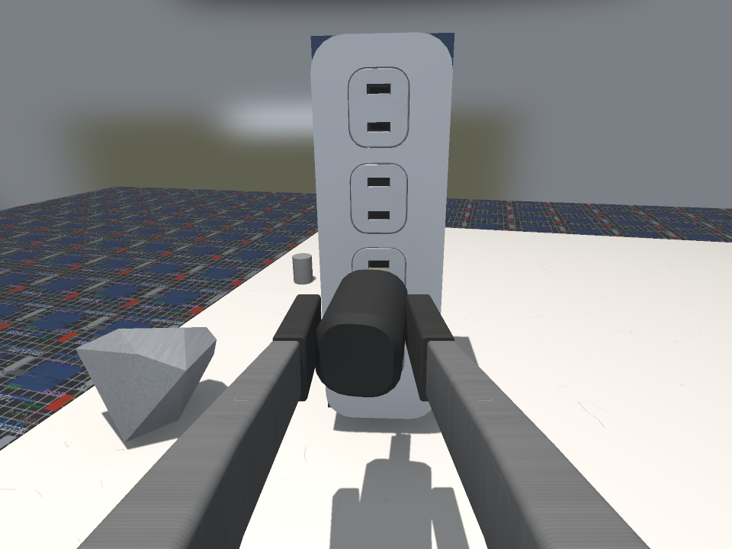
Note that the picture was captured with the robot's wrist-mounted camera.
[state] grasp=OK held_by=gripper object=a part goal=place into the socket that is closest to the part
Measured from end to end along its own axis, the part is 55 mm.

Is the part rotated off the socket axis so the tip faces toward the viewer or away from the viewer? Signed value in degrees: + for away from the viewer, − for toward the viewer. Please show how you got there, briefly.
Tip at (377, 286)
50 mm back along its center line: (358, 351)
If it were straight, that would be at (373, 352)
The difference has a component of 1.2 px away from the viewer
At about 3.16 px/mm, that's 1.2 / 3.16 = 0.4 mm
Its back end leans asin(0.4 / 50) = 0° that way
Answer: 0

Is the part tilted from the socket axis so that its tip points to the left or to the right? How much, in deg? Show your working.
Tip at (377, 286)
50 mm back along its center line: (358, 351)
If it were straight, that would be at (373, 352)
The difference has a component of 14.2 px to the left
At about 3.59 px/mm, that's 14.2 / 3.59 = 4.0 mm
Its back end leans asin(4.0 / 50) = 5° that way, so its tip points to the right
Answer: right, 5°
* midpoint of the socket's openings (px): (378, 279)
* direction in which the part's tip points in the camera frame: [0.14, -0.34, 0.93]
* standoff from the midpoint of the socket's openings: 9.2 mm
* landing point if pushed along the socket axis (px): (378, 277)
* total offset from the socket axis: 0.8 mm
